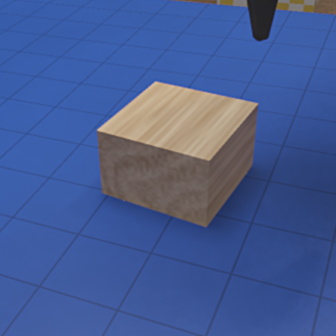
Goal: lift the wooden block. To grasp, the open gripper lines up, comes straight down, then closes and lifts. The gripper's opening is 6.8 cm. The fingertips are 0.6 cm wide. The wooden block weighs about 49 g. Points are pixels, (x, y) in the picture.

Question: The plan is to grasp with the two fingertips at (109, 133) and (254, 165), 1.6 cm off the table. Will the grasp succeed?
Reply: Yes.
